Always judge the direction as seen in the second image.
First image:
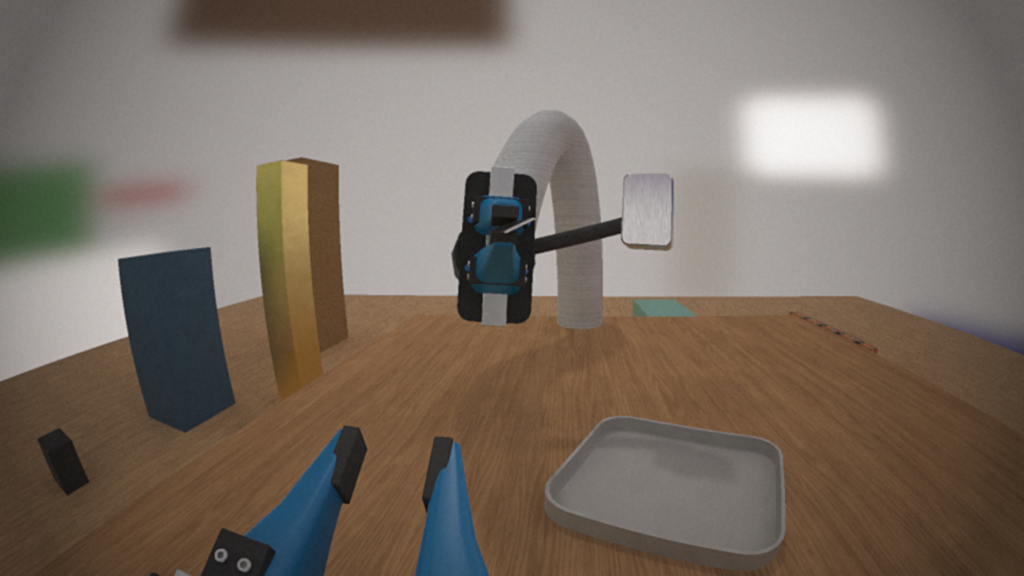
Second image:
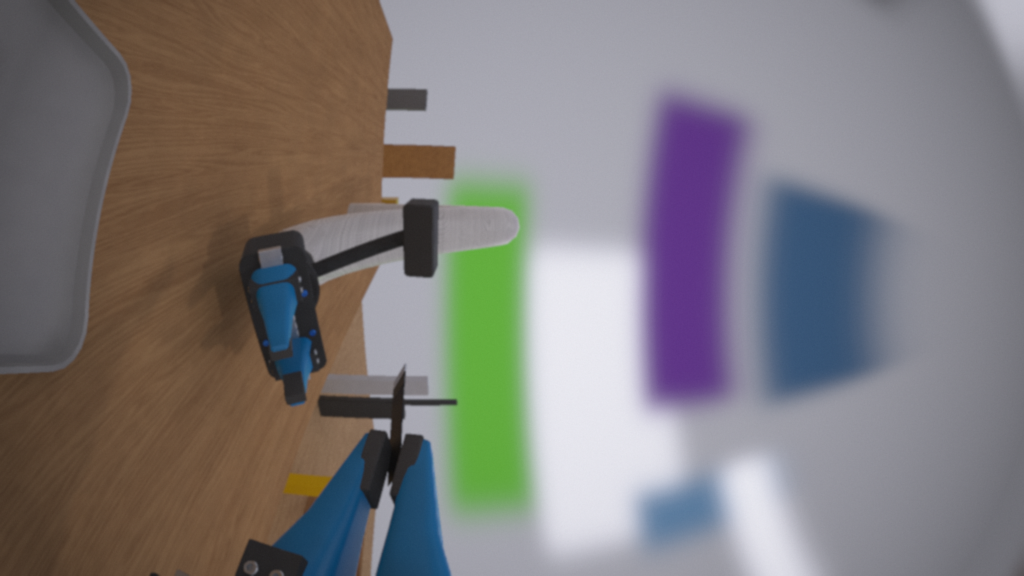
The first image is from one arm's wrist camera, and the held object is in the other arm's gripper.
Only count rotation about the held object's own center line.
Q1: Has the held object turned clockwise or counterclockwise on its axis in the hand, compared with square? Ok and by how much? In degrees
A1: Clockwise, 30 degrees
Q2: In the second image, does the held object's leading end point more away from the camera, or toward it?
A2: Away
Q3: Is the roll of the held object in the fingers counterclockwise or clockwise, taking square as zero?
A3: Clockwise
